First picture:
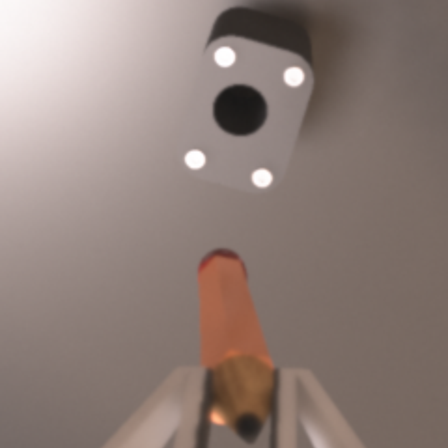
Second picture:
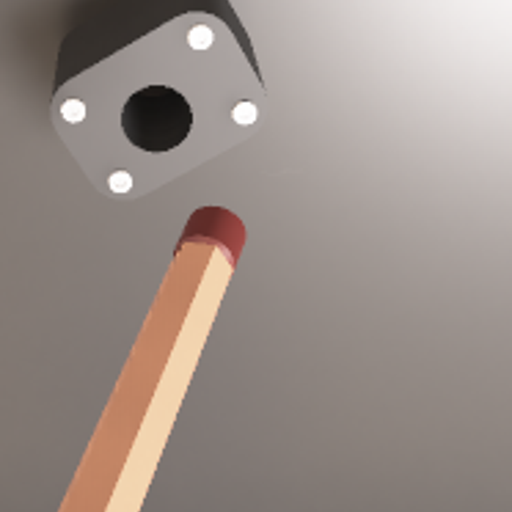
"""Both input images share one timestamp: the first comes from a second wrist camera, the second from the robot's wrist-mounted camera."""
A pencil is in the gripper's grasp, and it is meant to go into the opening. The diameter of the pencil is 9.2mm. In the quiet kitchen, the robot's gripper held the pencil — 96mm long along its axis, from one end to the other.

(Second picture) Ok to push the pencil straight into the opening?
Not yet. Tilt the pencil's tail end 19 degrees to the right and 8 degrees nearer to the camera, pivoting on its leading end. Move the pencil 8 mm to the left and 7 mm further from the camera. Then push it straight in.
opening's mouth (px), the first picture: (240, 110)
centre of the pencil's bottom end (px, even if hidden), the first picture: (221, 271)
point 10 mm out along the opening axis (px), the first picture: (237, 123)
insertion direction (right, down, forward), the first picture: [0.01, -0.31, 0.95]
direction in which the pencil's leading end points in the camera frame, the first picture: [-0.09, 0.03, 1.00]
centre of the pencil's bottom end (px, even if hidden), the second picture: (218, 227)
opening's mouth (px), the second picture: (156, 119)
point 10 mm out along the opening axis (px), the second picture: (158, 138)
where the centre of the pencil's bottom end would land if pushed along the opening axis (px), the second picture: (195, 81)
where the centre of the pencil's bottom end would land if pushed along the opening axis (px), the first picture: (239, 150)
